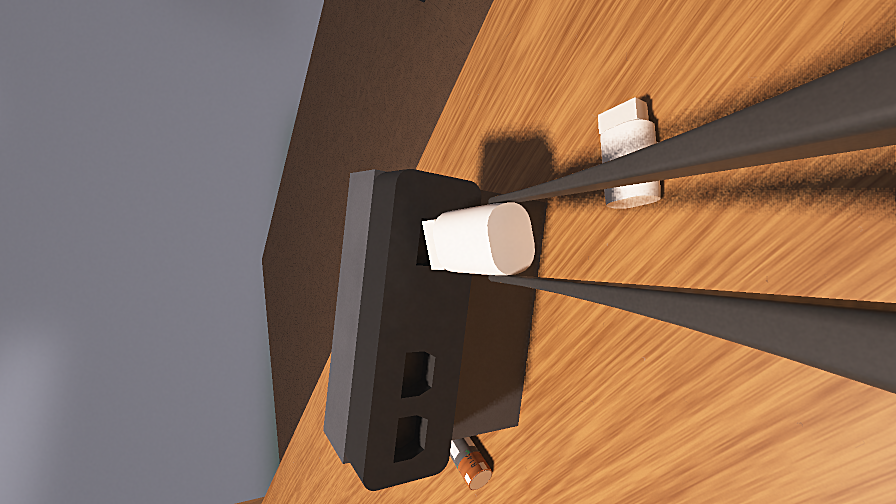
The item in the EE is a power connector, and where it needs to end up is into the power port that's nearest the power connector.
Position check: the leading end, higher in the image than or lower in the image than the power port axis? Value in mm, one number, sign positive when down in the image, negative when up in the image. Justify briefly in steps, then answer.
Leading end at [442, 241], power port at [434, 243]
Gap along the axis ≈ 9.6 mm
Pushed straight in, it lands at [430, 239]
Its miss has a component of 2.7 px up in the image
Scale that way ≈ 2.3 px/mm
Offset = 2.7 / 2.3 = 1.2 mm
=> -1.2

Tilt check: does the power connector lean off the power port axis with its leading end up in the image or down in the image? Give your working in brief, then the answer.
Leading end at [442, 241]
30 mm back along its center line: [483, 239]
If it were straight, that would be at [486, 249]
The difference has a component of 8.7 px up in the image
At about 2.85 px/mm, that's 8.7 / 2.85 = 3.1 mm
Its tail end leans asin(3.1 / 30) = 6° that way, so its leading end points down in the image
=> Down

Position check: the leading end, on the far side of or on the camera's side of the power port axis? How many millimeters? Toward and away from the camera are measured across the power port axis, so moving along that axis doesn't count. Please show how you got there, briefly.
Leading end at [442, 241], power port at [434, 243]
Gap along the axis ≈ 9.6 mm
Pushed straight in, it lands at [430, 239]
Its miss has a component of 4.3 px towards the camera
Scale that way ≈ 1.98 px/mm
Offset = 4.3 / 1.98 = 2.2 mm
=> Camera's side, 2.2 mm

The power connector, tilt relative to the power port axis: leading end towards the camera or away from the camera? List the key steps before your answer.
Leading end at [442, 241]
30 mm back along its center line: [483, 239]
If it were straight, that would be at [486, 249]
The difference has a component of 4.0 px towards the camera
At about 2.25 px/mm, that's 4.0 / 2.25 = 1.8 mm
Its tail end leans asin(1.8 / 30) = 3° that way, so its leading end points away from the camera
=> Away

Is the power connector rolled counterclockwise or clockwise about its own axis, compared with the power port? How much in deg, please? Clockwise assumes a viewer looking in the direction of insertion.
Counterclockwise, 17°

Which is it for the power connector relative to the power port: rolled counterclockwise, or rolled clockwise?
Counterclockwise

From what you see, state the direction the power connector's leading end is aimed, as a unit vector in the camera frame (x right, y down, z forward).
[-0.50, 0.00, 0.87]

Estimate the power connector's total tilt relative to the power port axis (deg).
7°
